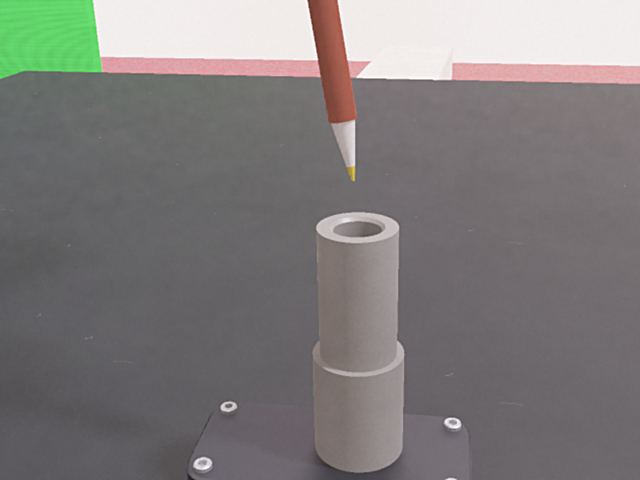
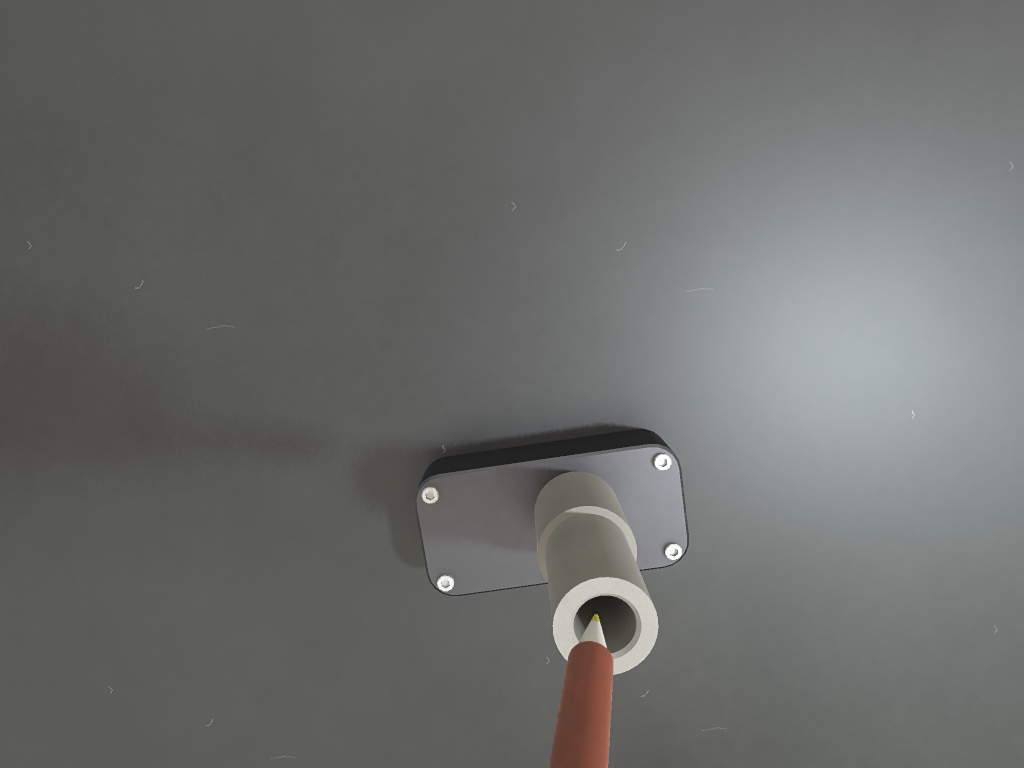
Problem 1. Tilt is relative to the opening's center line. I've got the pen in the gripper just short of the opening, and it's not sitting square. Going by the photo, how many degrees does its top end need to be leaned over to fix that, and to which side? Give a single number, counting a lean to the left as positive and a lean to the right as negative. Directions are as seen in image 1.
-8.9°

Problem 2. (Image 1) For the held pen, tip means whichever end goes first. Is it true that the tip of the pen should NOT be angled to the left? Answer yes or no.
no

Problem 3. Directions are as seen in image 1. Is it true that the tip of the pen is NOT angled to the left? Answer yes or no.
yes

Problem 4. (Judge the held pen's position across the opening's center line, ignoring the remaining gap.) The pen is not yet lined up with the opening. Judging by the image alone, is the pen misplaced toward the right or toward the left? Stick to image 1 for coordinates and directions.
Toward the left

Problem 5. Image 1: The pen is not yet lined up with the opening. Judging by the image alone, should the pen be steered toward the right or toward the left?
Toward the right

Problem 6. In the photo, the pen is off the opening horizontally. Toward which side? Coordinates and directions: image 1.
The left side

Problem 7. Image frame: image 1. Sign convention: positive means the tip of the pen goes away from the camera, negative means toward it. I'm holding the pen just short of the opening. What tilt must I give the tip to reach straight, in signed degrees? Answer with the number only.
3.3

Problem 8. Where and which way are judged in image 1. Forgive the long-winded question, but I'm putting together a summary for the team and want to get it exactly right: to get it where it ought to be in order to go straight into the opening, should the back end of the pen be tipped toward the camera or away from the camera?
Toward

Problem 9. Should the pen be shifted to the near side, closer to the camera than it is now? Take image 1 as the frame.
Yes
